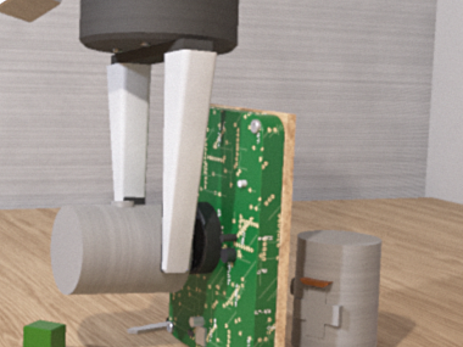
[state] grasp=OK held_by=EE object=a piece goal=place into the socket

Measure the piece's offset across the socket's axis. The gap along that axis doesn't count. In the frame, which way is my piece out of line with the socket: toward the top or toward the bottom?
bottom
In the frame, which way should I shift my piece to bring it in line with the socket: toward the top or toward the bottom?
top
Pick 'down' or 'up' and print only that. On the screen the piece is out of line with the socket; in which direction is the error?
down
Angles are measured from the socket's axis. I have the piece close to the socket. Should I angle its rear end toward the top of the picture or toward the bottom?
Bottom
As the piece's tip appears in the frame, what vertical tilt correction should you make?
Tip tilted up
